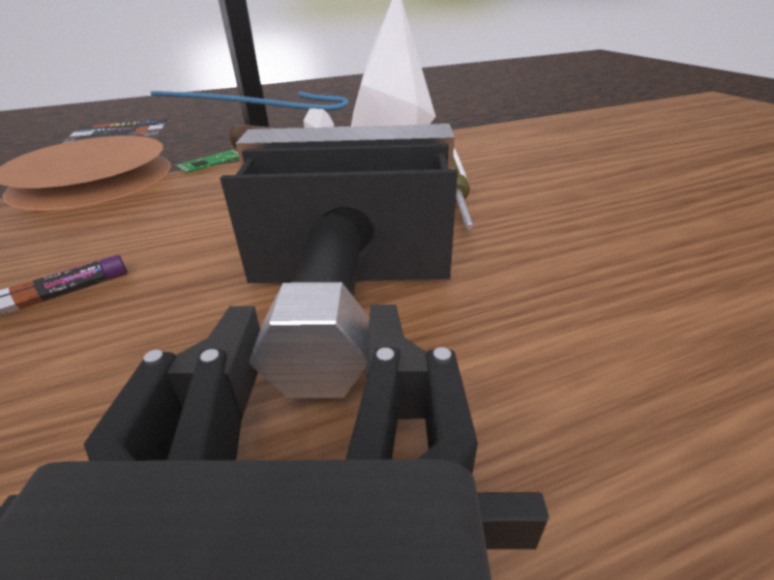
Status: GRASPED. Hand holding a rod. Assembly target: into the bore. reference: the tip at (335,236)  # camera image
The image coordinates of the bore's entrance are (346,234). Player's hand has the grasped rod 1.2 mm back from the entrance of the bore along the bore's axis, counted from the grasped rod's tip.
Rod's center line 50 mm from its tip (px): (321,304)
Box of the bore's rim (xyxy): [319, 209, 372, 256]
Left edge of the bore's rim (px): (319,229)
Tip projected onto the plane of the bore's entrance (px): (335,234)
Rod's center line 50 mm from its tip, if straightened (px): (321,304)
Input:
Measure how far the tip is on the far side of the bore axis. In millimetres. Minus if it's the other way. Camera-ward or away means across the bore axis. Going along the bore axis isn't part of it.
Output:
1.3
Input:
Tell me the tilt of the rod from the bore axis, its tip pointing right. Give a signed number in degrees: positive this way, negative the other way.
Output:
0
